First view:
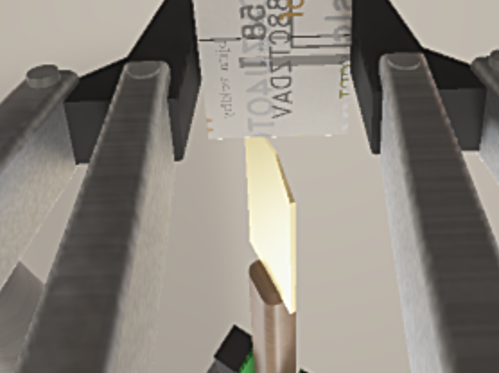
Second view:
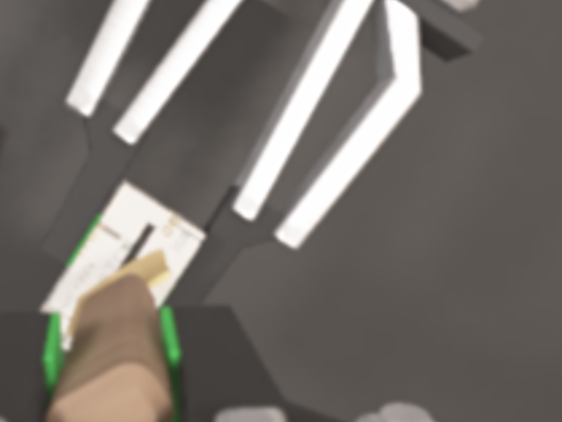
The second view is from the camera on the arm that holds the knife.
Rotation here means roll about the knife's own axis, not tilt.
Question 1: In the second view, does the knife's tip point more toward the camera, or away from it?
away
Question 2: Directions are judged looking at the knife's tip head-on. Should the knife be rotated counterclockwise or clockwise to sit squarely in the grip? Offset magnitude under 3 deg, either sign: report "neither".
counterclockwise
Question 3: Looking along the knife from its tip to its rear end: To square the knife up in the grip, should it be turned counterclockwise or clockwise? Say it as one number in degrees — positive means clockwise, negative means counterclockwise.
-29
